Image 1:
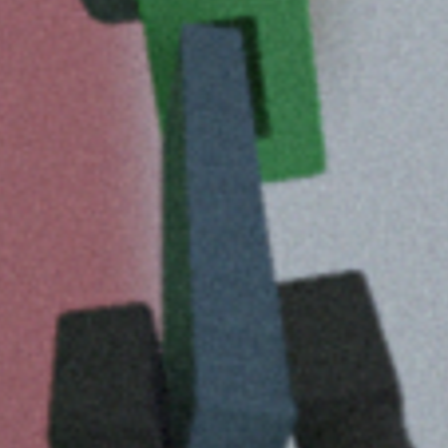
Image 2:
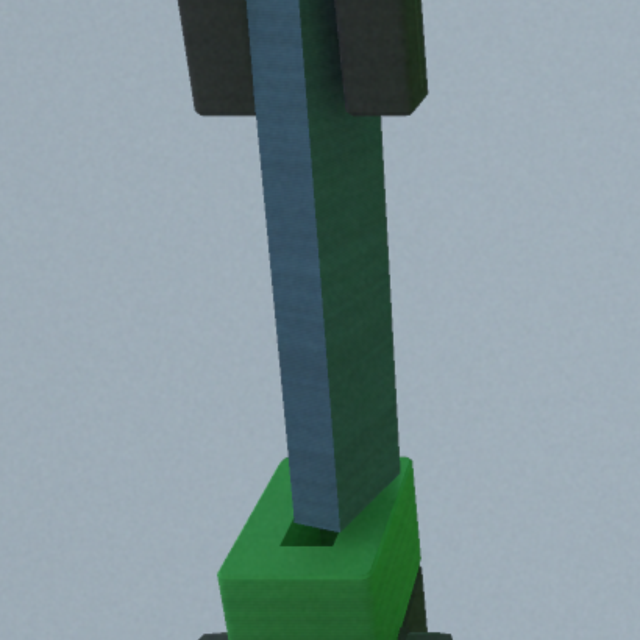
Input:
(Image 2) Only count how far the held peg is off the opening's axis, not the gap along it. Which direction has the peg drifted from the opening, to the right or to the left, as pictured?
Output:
It has drifted to the right.
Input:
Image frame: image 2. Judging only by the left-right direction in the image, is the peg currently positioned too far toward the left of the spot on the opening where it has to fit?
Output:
No
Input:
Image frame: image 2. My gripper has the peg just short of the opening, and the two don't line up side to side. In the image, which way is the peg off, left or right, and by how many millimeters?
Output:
Right, 4 mm
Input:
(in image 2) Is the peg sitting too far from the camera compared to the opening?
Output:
No
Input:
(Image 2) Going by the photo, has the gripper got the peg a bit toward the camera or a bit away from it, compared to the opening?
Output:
A bit toward the camera, 2 mm.
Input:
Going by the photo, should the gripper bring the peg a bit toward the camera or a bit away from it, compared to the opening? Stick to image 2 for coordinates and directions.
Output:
A bit away from the camera, 2 mm.
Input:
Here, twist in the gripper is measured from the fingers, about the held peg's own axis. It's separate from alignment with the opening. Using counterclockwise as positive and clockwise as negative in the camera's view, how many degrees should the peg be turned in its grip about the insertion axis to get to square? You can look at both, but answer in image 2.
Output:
+17°
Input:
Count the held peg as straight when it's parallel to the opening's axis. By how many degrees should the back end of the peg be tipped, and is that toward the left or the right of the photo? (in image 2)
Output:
2°, toward the left.
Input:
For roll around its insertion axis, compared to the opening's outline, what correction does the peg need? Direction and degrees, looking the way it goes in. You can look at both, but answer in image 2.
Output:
Counterclockwise 17°
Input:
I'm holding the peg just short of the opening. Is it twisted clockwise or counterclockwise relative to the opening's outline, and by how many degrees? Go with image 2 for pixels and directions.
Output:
Clockwise, 17 degrees.
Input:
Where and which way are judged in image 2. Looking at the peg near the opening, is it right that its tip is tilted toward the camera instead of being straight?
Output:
Yes
